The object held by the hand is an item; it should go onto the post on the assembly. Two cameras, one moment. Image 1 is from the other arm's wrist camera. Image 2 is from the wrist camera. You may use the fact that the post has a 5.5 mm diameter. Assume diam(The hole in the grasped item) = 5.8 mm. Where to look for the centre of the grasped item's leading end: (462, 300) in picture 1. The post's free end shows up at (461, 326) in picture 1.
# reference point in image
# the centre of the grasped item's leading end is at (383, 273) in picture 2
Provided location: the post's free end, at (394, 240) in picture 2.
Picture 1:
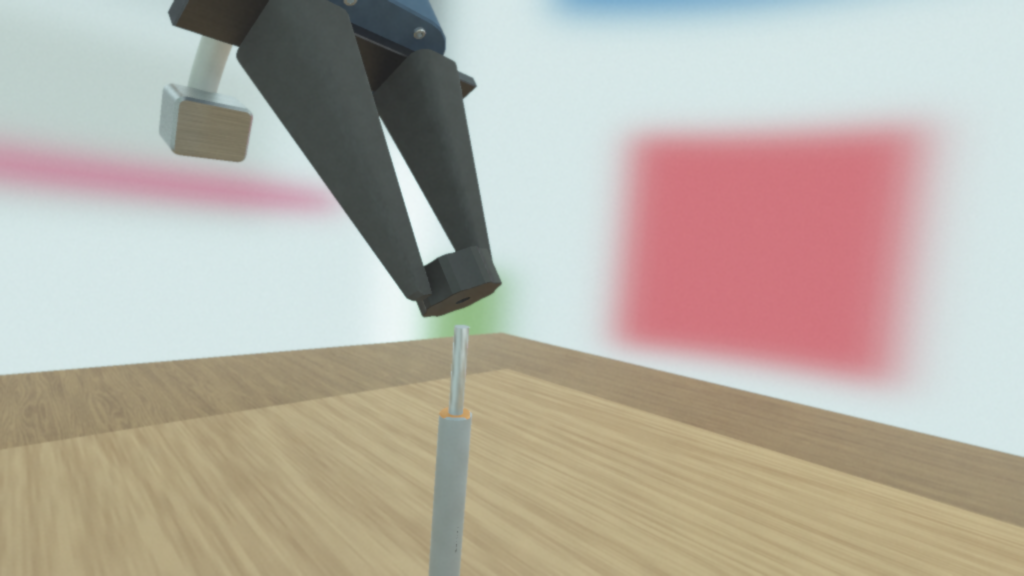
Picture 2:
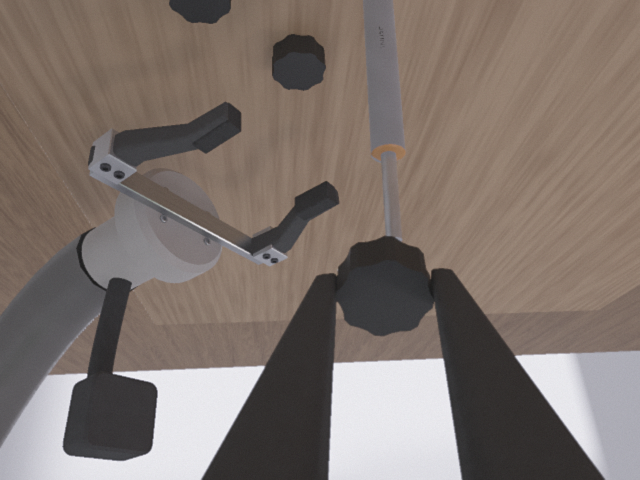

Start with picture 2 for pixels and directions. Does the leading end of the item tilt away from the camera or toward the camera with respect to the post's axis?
Away

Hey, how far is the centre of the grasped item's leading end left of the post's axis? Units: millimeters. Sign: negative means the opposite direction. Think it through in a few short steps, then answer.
Leading end at (383, 273), post at (394, 240)
Gap along the axis ≈ 10.7 mm
Pushed straight on, it lands at (381, 244)
Its miss has a component of 12.7 px left
Scale that way ≈ 2.97 px/mm
Offset = 12.7 / 2.97 = 4.3 mm
Final answer: 4.3

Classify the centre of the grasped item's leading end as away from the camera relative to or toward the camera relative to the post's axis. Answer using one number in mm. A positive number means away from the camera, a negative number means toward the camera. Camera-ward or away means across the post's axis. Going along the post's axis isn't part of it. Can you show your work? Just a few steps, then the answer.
Picture 2: leading end at (383, 273), post at (394, 240)
Picture 1: leading end at (462, 300), post at (461, 326)
Let g be the gap along the axis, d the offset away from picture 2's camera, and s the offset to the right in picture 2
s ≈ -4.3 mm
In picture 2 it looks 10.9 mm out along the axis: 0.92 g + 0.39 d = 10.9
In picture 1 it looks -0.3 mm across the axis (right is positive): 0.8 d + 0.61 s = -0.3
Solving: g = 10.6 mm, d = 2.9 mm
Final answer: 2.9
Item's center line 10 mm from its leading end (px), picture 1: (452, 275)
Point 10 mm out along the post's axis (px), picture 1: (463, 300)
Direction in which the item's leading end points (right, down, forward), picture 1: [0.40, 0.90, -0.18]
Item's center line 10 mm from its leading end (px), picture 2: (384, 292)
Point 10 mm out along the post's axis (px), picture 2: (396, 268)
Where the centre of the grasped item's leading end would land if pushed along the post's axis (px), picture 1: (460, 329)
